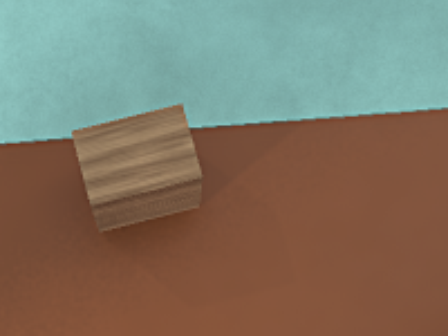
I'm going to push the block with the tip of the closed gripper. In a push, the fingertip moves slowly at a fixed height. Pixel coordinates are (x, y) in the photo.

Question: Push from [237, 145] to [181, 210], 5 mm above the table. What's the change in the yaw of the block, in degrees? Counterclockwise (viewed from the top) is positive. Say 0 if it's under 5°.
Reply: -49
